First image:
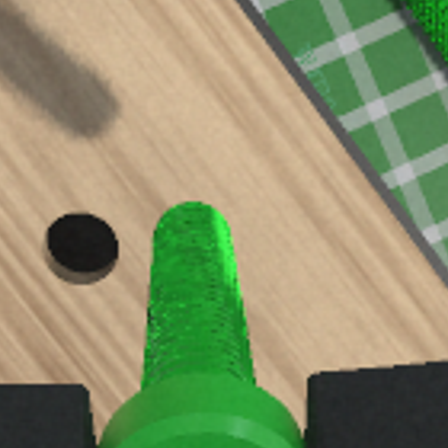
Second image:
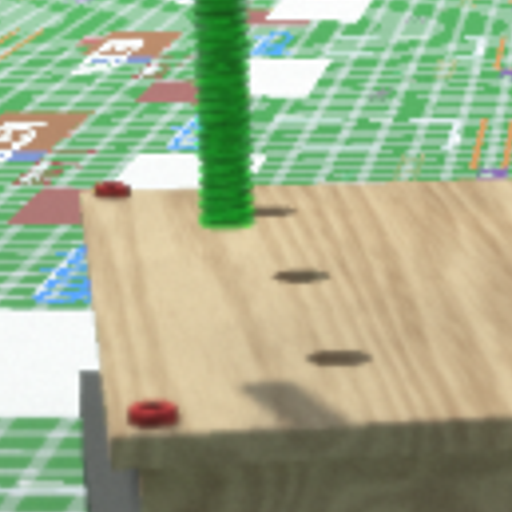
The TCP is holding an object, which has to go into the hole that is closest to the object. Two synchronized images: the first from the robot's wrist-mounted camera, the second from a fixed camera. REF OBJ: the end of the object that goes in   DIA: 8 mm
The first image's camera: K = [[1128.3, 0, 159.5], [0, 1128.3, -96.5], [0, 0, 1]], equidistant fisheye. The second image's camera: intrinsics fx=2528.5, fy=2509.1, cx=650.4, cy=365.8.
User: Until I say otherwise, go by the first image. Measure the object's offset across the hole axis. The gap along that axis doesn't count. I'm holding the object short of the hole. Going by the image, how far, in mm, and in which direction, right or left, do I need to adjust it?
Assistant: 11.8 mm, left
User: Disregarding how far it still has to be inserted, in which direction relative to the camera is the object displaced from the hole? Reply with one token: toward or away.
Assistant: toward
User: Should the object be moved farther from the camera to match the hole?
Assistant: Yes
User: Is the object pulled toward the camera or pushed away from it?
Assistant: pulled
